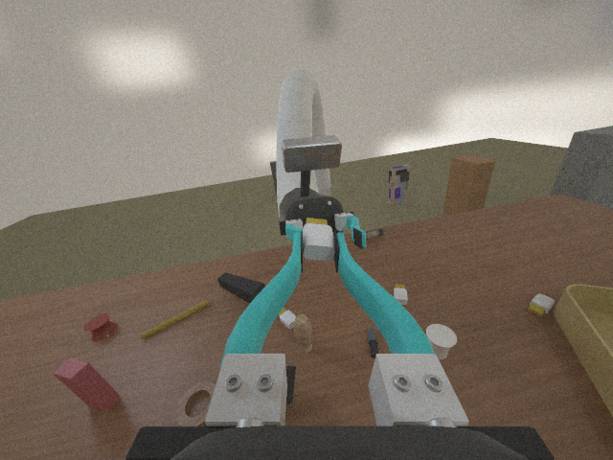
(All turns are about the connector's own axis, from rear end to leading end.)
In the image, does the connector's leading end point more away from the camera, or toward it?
Away
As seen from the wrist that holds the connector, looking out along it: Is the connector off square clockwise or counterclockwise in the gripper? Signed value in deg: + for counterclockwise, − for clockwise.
-7
